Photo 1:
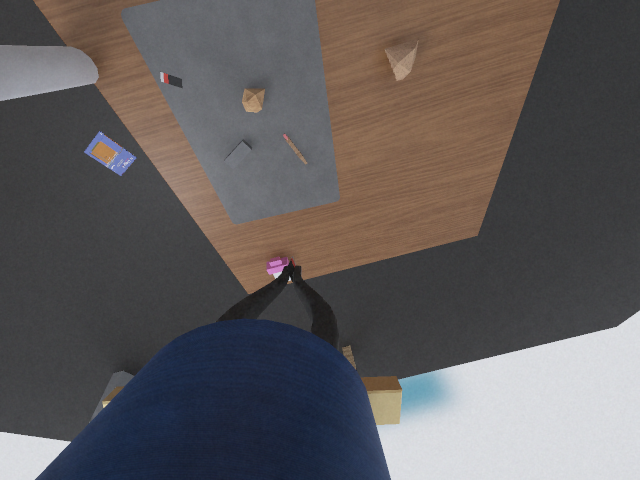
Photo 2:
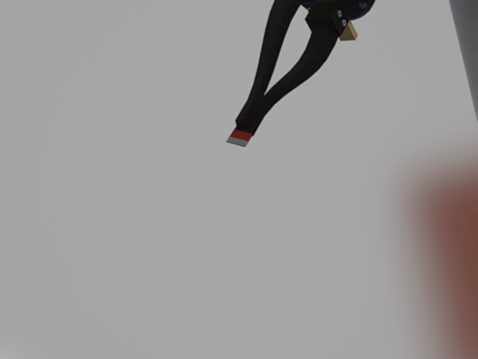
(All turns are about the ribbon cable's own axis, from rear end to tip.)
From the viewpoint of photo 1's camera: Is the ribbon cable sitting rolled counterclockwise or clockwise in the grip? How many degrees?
counterclockwise, 18°
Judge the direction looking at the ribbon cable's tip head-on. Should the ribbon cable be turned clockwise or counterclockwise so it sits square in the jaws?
counterclockwise
